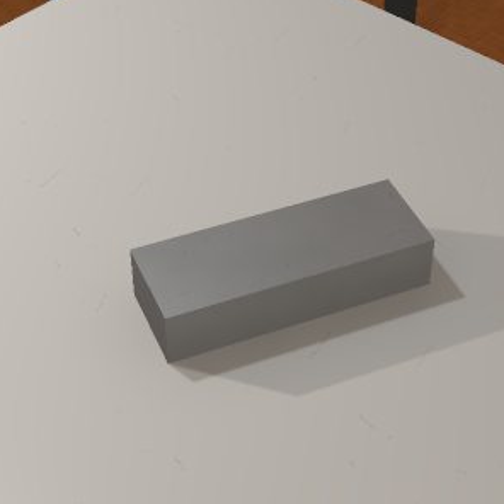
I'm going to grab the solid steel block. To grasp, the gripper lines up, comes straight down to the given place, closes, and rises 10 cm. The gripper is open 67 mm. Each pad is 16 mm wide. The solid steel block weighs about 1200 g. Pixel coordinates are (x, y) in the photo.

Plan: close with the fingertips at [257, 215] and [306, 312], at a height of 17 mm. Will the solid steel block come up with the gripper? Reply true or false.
true
